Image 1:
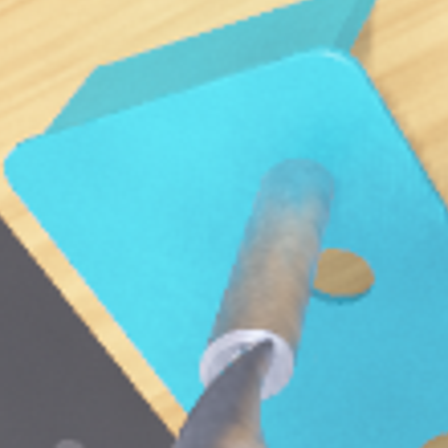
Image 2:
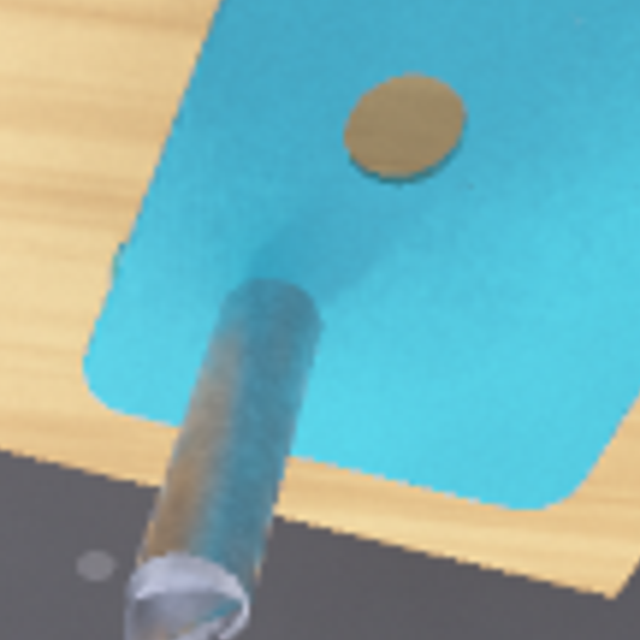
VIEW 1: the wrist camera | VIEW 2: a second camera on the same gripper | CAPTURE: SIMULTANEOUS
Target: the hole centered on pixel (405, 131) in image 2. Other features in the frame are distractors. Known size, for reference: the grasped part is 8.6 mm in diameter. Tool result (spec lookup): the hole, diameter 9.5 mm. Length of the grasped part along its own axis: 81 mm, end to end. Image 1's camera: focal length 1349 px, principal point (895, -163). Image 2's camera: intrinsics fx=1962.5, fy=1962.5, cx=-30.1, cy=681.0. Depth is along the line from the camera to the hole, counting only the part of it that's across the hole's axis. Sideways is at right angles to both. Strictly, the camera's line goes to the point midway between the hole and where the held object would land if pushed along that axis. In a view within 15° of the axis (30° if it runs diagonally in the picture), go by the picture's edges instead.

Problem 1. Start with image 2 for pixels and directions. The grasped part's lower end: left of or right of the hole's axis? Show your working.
Leading end at (271, 317), hole at (405, 131)
Gap along the axis ≈ 3.2 mm
Pushed straight in, it lands at (268, 294)
Its miss has a component of 165.5 px left
Scale that way ≈ 12.76 px/mm
Offset = 165.5 / 12.76 = 13.0 mm
Answer: left

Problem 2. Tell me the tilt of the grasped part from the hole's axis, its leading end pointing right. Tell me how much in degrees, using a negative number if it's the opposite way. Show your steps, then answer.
Leading end at (271, 317)
30 mm back along its center line: (202, 552)
If it were straight, that would be at (304, 556)
The difference has a component of 99.0 px left
At about 14.14 px/mm, that's 99.0 / 14.14 = 7.0 mm
Its rear end leans asin(7.0 / 30) = 13° that way, so its leading end points right
Answer: 13

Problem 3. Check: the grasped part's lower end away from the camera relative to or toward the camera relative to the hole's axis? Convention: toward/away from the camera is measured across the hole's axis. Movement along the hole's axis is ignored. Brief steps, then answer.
Image 2: leading end at (271, 317), hole at (405, 131)
Image 1: leading end at (298, 185), hole at (336, 276)
Let g be the gap along the axis, d the offset away from image 2's camera, and s the offset to the right in image 2
s ≈ -13.0 mm
In image 2 it looks 11.0 mm out along the axis: 0.5 g + 0.86 d + 0.07 s = 11.0
In image 1 it looks -8.7 mm out along the axis: 0.7 g - 0.17 d + 0.69 s = -8.7
Solving: g = 3.3 mm, d = 11.9 mm
Answer: away
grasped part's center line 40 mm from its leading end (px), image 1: (238, 397)
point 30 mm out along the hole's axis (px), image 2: (462, 355)
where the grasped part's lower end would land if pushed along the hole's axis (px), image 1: (306, 169)

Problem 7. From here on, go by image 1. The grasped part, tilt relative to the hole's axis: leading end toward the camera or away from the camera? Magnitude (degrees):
away, 13°

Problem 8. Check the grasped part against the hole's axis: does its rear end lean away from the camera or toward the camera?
toward
